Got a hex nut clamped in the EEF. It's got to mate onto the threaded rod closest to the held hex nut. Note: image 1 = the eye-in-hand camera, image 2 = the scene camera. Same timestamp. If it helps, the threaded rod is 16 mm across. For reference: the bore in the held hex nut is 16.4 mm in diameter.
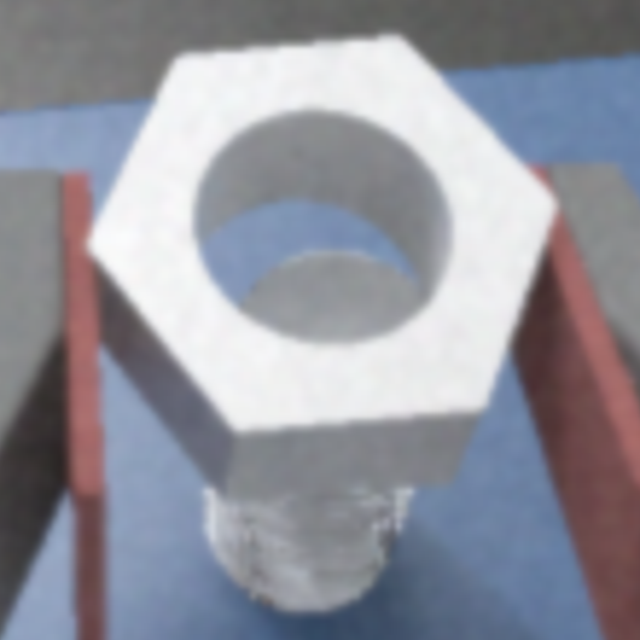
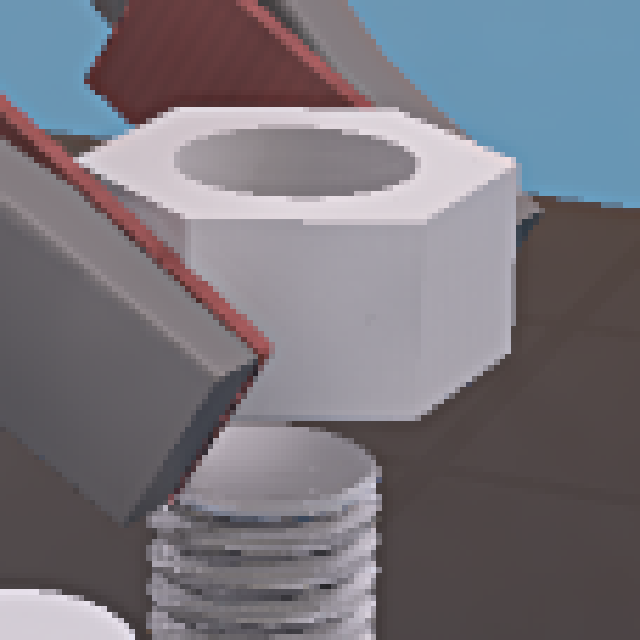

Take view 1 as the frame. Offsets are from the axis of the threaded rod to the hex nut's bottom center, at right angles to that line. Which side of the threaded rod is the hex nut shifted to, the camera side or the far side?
The camera side, 1.0 mm.
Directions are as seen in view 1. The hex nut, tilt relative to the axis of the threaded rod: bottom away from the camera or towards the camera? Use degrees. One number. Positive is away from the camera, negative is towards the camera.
0.0
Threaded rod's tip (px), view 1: (341, 348)
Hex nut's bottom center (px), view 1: (304, 310)
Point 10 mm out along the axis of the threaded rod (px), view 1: (356, 289)
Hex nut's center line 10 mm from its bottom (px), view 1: (317, 247)
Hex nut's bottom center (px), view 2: (291, 354)
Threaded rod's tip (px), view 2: (264, 462)
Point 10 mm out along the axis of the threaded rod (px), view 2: (267, 321)
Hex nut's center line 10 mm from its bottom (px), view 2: (294, 213)
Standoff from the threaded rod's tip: 6.8 mm
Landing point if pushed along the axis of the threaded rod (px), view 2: (288, 447)
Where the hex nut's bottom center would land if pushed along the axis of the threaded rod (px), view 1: (296, 349)
